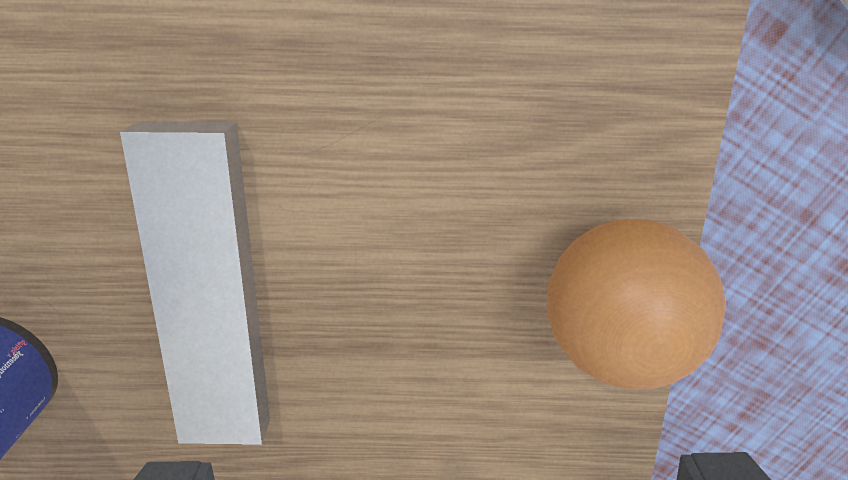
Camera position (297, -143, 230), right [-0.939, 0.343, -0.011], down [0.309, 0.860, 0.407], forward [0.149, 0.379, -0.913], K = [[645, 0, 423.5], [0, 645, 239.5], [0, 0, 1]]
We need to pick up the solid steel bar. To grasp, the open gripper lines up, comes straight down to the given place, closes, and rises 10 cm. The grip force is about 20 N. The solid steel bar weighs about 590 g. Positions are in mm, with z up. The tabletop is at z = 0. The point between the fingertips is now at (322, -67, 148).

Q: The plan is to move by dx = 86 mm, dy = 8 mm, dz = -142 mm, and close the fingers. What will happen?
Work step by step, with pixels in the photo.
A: Open fingertips: (140, 281) and (335, 276)
Their height above the table: 6 mm
Way in: clear.
The fingers overlap it by 10 mm from their tips.
Width at the pads: 36 mm
Once gripped, the pads press on it head-on.
Weight: about 590 g
Center of mass: (205, 295), 6 mm horizontally from the middle of where it's gripped
The pads can hold that.
Answer: It's held firmly, and lifts cleanly.
